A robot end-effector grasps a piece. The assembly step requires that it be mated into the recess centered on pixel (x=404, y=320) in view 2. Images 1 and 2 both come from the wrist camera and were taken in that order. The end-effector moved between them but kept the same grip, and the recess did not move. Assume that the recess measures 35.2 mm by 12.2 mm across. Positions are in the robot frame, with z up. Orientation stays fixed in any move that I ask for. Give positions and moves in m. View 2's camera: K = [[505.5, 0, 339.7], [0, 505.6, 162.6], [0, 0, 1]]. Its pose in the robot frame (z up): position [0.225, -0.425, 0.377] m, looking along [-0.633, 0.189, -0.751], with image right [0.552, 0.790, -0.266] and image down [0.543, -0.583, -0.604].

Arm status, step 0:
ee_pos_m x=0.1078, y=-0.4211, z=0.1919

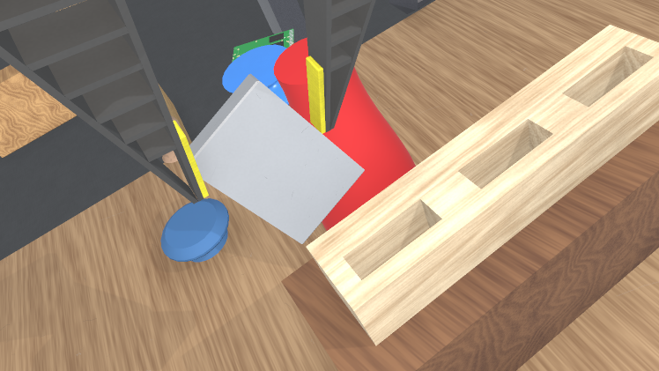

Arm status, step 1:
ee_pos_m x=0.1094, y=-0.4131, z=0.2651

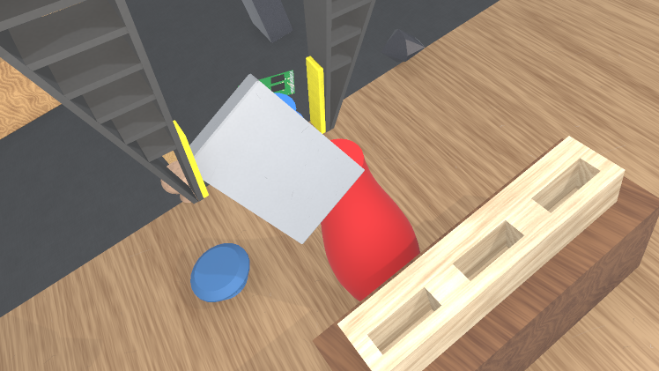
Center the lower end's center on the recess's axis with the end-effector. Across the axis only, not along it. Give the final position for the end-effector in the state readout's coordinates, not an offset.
x=0.1238, y=-0.4101, z=0.2651

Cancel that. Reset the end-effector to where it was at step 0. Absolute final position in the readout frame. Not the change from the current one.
x=0.1078, y=-0.4211, z=0.1919

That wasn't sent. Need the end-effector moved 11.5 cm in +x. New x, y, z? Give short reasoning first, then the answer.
Now at x=0.1094, y=-0.4131, z=0.2651
Move by x=0.1150, y=0.0000, z=0.0000
x: 0.1094 + 0.1150 = 0.2244
y: -0.4131 + 0.0000 = -0.4131
z: 0.2651 + 0.0000 = 0.2651
Answer: x=0.2244, y=-0.4131, z=0.2651
